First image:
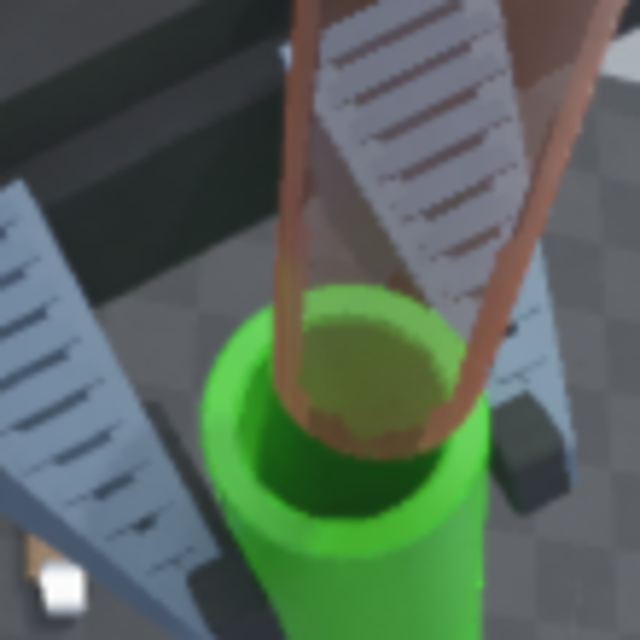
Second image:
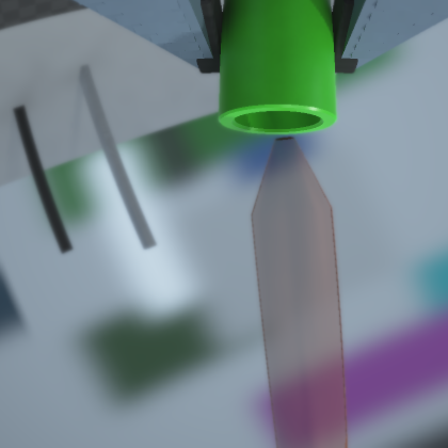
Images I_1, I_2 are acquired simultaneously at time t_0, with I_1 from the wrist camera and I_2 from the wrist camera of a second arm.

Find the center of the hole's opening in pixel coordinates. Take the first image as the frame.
[343, 418]
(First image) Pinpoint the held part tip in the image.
[366, 415]
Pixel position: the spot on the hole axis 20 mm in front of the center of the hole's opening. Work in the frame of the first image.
[329, 327]
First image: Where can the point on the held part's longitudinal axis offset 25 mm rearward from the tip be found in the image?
[391, 296]
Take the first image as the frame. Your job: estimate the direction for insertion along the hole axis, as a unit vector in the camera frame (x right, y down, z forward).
[-0.06, 0.34, 0.94]
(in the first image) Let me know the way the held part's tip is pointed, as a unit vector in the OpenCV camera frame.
[-0.16, 0.34, 0.93]
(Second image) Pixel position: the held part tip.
[284, 138]
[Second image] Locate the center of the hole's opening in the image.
[277, 122]
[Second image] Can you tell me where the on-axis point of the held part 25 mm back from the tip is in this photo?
[296, 266]
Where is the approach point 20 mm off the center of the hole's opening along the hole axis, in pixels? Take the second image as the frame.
[277, 227]
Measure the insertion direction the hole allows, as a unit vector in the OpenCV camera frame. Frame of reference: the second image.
[0.00, -0.99, 0.14]
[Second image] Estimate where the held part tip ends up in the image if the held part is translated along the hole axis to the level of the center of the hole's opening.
[284, 124]
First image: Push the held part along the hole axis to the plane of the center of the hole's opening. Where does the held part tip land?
[368, 426]
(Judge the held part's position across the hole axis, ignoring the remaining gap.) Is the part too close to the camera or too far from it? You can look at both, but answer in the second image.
Too far
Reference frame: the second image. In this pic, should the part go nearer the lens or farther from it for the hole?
Nearer
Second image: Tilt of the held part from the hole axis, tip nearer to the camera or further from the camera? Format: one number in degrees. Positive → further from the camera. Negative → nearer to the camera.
-3
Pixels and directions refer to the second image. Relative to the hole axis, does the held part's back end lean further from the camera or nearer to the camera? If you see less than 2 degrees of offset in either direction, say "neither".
further
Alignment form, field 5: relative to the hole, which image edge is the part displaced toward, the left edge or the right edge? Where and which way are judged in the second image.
Right edge
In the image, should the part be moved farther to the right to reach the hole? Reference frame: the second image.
No
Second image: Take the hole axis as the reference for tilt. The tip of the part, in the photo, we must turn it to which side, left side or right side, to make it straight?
right
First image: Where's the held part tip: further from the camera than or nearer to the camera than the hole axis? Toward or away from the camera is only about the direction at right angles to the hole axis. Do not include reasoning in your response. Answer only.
nearer
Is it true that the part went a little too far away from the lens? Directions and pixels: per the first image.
No
